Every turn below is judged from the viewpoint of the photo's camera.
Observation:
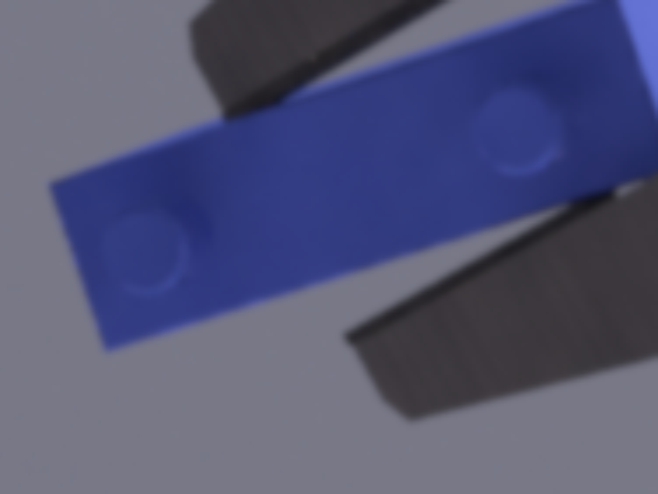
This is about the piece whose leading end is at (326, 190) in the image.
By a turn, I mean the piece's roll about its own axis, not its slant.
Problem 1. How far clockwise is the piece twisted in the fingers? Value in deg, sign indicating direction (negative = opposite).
11
